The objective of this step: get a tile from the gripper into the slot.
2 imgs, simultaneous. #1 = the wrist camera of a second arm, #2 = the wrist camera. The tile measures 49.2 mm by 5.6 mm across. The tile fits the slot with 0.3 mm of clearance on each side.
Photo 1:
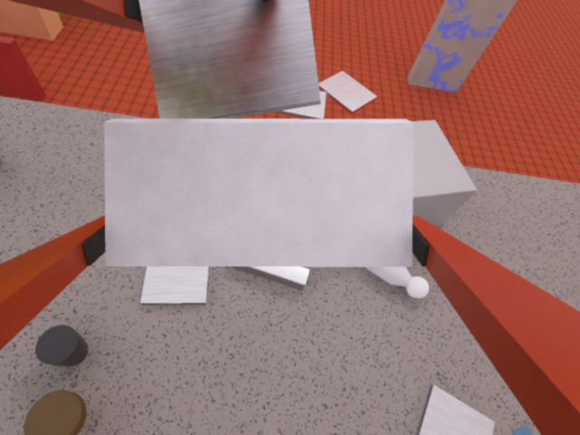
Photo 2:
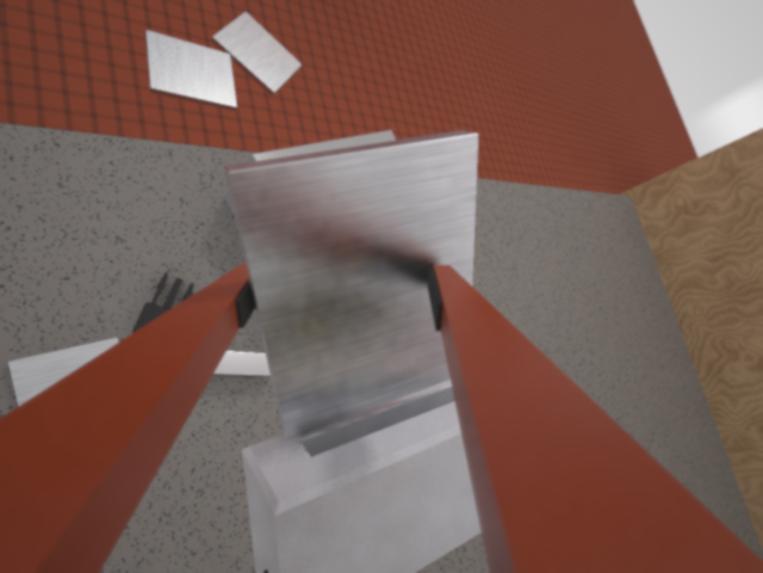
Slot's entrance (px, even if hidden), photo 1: (251, 129)
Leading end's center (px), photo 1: (240, 115)
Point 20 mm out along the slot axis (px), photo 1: (251, 62)
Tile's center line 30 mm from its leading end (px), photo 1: (225, 12)
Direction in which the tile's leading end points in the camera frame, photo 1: [0.13, 0.98, 0.11]
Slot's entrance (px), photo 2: (396, 413)
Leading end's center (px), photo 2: (380, 397)
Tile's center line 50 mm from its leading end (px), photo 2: (364, 204)
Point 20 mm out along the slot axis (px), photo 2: (398, 342)
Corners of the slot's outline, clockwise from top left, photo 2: (300, 440), (462, 380), (477, 390), (311, 455)
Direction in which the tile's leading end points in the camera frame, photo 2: [0.06, 0.88, 0.47]
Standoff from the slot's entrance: 4.7 mm
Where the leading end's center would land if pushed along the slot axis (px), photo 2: (380, 413)
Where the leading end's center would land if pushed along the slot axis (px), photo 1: (240, 131)

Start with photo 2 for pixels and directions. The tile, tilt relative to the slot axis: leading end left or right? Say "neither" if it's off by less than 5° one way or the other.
neither

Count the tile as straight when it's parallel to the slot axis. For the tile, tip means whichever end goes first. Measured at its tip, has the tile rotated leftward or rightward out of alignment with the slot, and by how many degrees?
Rightward, 4°

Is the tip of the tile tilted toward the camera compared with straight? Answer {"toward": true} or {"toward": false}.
{"toward": false}

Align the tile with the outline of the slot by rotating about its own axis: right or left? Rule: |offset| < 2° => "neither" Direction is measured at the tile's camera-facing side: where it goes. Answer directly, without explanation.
Right

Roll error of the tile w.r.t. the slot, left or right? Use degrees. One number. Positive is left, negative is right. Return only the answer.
7

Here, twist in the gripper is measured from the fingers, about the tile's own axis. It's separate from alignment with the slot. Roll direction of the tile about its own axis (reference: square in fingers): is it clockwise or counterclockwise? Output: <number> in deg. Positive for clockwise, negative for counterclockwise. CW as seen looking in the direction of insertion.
-26

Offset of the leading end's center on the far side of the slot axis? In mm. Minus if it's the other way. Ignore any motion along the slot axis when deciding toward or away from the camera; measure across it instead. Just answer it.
-0.2

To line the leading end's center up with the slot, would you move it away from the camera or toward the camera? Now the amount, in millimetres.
Away, 0.2 mm

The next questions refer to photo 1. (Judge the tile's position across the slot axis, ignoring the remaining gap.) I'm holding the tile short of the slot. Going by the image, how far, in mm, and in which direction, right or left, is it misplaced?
3.3 mm, left

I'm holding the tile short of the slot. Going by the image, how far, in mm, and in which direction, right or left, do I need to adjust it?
3.3 mm, right

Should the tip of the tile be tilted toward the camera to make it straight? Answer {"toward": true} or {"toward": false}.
{"toward": true}
